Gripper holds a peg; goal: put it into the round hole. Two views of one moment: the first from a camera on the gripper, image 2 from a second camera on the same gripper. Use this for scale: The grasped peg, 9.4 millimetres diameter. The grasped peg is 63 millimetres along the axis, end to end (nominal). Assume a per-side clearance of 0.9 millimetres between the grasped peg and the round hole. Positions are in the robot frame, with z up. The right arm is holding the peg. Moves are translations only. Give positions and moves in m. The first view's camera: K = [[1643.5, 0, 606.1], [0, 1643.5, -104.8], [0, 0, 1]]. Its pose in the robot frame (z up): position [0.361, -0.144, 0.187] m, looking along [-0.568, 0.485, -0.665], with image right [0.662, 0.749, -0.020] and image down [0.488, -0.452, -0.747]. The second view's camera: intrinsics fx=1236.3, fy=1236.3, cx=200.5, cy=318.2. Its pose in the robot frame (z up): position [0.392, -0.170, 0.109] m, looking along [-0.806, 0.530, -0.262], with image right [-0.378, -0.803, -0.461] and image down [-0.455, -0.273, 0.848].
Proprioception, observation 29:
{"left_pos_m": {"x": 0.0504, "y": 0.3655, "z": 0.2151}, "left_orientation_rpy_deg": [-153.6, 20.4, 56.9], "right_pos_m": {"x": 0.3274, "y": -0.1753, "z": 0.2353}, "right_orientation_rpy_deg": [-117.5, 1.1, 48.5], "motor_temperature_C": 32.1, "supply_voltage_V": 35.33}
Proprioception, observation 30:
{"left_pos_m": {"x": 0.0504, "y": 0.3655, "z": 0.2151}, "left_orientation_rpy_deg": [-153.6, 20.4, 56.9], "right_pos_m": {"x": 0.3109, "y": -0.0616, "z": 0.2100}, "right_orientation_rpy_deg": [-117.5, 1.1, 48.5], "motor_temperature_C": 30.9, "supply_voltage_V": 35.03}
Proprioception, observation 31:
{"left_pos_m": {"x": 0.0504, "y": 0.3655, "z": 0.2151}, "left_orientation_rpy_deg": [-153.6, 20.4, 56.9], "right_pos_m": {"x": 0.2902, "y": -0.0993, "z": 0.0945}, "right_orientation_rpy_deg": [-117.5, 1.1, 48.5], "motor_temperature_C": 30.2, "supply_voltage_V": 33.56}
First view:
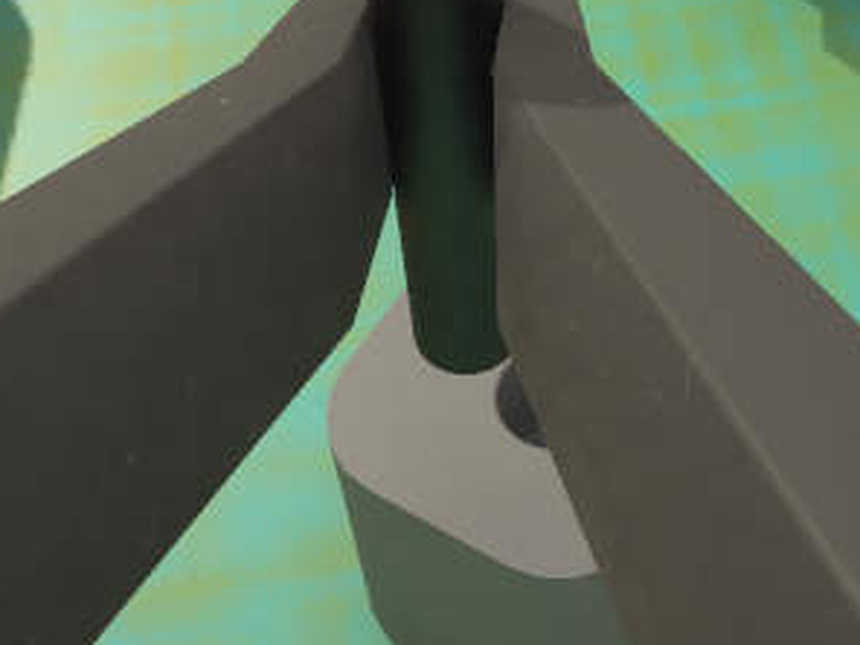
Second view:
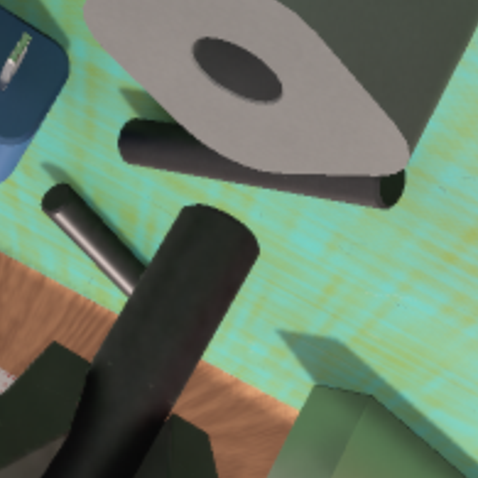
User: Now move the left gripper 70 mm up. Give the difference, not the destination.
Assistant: {"x": 0.0000, "y": 0.0000, "z": 0.0700}
